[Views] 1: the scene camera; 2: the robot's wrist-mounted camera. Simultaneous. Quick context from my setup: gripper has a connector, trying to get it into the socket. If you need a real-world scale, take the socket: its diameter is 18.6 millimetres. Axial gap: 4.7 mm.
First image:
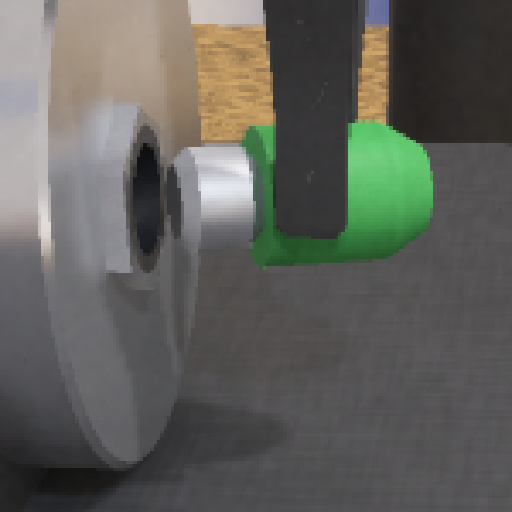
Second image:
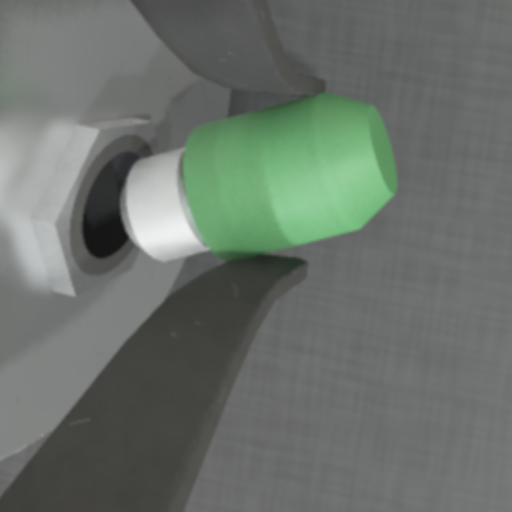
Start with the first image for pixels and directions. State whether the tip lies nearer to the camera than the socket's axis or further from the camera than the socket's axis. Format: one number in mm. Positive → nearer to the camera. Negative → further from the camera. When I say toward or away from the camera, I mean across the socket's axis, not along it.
0.5
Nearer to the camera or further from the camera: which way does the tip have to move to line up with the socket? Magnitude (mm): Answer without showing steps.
Further, 0.5 mm
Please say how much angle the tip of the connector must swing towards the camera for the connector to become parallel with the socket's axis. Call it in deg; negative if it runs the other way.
-25
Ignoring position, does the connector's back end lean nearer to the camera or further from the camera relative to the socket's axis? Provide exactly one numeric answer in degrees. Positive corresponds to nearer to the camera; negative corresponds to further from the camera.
-25
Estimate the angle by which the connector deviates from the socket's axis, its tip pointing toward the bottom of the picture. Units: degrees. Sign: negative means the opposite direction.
4
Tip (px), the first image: [174, 201]
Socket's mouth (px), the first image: [147, 199]
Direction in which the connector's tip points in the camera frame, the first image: [-0.94, 0.11, -0.32]
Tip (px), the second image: [141, 213]
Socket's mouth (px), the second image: [116, 204]
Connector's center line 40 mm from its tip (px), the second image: [365, 154]
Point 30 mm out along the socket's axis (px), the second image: [282, 239]
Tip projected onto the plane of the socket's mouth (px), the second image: [116, 207]
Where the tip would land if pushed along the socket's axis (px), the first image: [146, 201]
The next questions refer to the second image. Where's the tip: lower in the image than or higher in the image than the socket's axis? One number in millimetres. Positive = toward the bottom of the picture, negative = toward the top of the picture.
0.5
